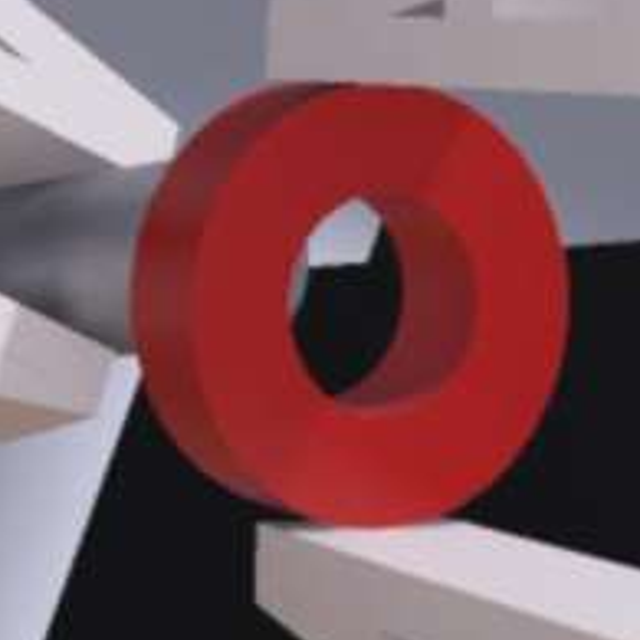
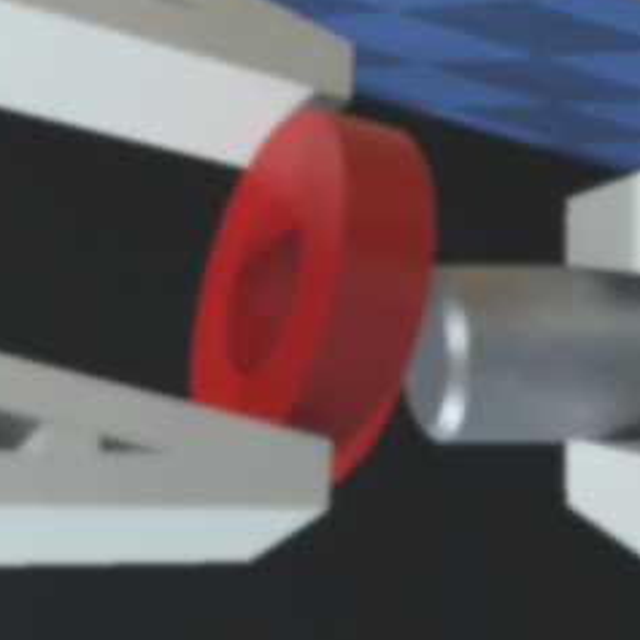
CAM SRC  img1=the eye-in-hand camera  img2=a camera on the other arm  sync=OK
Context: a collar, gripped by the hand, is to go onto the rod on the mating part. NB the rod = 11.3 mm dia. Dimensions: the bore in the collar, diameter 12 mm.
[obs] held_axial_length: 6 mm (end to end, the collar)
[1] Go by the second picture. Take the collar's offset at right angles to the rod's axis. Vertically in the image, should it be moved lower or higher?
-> Lower
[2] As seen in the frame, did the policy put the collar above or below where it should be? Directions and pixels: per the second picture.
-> Above
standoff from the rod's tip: 5 mm
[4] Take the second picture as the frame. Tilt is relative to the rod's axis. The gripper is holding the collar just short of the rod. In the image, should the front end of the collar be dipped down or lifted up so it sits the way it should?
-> up
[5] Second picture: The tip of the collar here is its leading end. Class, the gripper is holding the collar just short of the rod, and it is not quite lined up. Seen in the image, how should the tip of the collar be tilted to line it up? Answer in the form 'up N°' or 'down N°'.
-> up 14°
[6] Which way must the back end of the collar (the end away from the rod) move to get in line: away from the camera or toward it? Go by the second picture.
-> Away from the camera
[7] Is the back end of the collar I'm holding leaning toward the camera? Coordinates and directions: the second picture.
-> Yes.
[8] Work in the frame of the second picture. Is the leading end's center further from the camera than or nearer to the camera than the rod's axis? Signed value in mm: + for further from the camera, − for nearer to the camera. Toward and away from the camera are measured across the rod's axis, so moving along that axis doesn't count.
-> 1
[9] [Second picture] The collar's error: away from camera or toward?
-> Away from the camera.
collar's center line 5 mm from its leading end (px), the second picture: (277, 290)
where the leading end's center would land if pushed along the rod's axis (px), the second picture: (418, 308)
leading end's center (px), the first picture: (313, 293)
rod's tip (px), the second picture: (424, 353)
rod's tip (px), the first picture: (248, 245)
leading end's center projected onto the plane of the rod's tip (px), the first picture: (251, 299)
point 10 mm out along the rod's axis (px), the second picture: (270, 354)
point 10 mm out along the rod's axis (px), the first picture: (388, 228)
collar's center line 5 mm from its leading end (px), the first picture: (372, 303)
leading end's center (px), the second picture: (349, 308)
